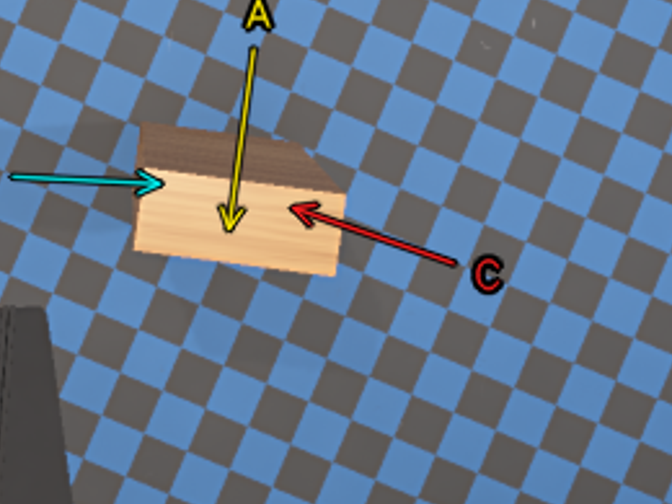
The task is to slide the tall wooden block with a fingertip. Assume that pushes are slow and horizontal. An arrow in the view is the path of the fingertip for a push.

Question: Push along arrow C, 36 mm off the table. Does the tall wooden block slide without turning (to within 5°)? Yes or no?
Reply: Yes
